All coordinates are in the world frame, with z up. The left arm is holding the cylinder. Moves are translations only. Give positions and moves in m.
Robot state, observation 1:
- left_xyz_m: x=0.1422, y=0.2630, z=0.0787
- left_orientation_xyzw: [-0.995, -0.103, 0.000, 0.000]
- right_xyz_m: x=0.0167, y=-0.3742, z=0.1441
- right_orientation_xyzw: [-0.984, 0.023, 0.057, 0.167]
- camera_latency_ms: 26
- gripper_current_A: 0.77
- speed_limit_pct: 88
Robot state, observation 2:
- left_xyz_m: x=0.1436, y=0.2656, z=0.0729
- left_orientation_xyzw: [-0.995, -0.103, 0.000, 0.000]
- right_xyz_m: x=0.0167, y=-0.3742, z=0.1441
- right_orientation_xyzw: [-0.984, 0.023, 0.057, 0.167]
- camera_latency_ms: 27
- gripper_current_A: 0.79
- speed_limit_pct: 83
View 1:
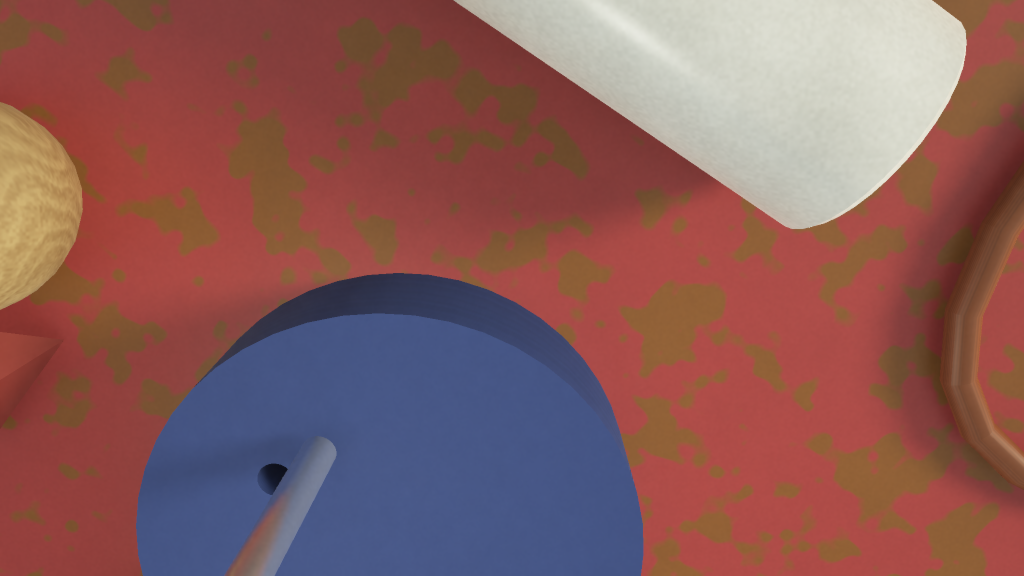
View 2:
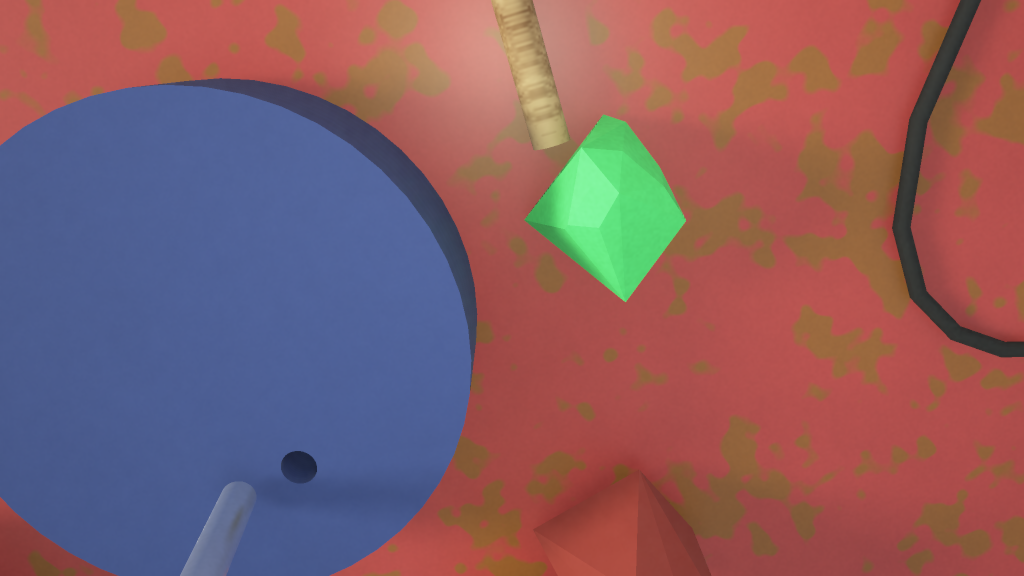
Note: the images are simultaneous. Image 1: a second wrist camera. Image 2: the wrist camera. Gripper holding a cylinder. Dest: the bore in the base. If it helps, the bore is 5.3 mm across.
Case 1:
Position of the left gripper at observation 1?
x=0.1422, y=0.2630, z=0.0787
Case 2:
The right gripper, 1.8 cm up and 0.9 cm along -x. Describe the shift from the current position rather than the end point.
x=-0.0090, y=0.0000, z=0.0180
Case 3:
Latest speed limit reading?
83%
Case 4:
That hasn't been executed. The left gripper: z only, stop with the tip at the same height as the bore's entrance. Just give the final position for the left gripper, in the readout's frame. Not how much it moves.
x=0.1436, y=0.2656, z=0.0708
